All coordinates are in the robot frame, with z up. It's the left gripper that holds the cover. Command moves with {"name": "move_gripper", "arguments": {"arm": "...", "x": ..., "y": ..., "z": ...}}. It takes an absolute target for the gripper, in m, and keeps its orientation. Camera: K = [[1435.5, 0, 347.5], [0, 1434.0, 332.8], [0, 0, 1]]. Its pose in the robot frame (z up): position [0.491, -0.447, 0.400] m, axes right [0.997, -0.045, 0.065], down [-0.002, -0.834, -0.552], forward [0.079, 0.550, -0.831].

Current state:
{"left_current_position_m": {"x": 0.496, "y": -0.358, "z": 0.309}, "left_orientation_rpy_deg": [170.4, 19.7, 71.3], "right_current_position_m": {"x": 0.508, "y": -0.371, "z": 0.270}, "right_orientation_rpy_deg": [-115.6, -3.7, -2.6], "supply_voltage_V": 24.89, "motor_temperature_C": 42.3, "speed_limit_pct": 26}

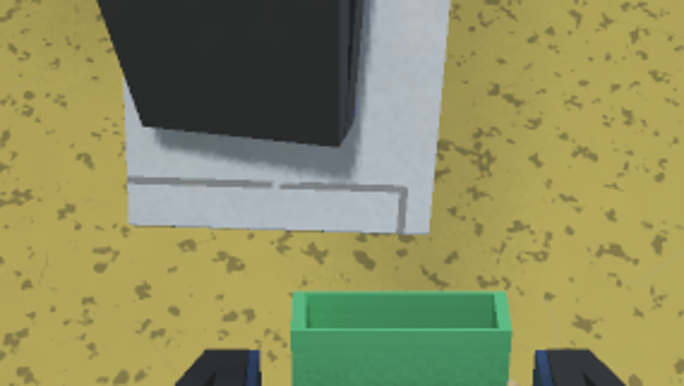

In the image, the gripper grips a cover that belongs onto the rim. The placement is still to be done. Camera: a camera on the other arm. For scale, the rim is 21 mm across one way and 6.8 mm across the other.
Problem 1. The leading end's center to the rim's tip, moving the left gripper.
{"name": "move_gripper", "arguments": {"arm": "left", "x": 0.508, "y": -0.363, "z": 0.299}}

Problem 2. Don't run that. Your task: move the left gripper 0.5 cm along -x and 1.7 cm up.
{"name": "move_gripper", "arguments": {"arm": "left", "x": 0.491, "y": -0.358, "z": 0.326}}

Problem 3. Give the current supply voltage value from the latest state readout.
24.89 V
